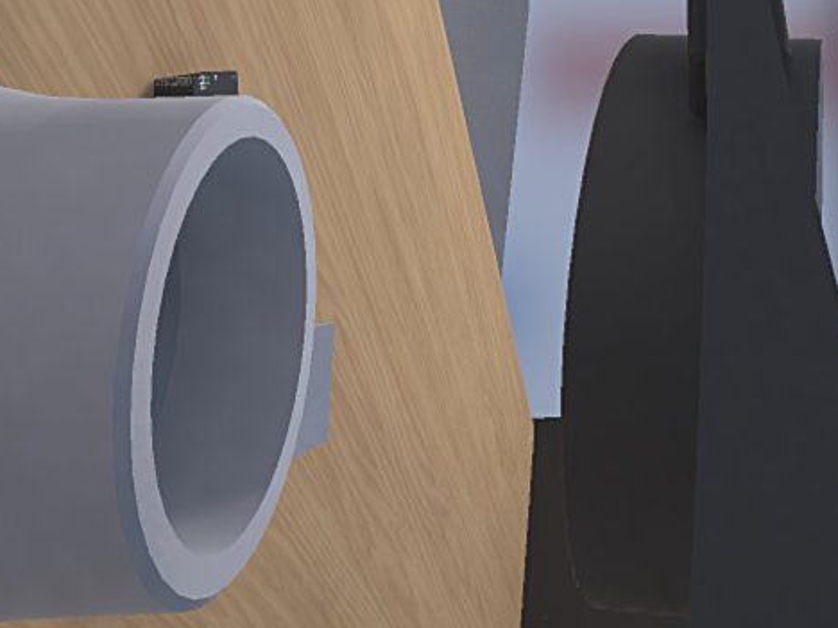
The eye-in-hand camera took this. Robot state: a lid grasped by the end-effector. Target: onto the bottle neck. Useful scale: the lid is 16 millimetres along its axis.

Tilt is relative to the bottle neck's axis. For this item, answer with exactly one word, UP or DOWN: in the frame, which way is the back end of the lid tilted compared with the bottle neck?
DOWN

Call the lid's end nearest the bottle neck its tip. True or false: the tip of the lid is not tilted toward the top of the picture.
False

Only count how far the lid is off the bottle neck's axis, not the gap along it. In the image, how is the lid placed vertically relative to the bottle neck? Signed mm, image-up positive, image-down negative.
+2 mm

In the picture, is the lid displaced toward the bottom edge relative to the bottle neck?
No

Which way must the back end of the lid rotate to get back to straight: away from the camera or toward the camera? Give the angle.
Away from the camera, 8°

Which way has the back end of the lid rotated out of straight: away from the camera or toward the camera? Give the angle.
Toward the camera, 8°
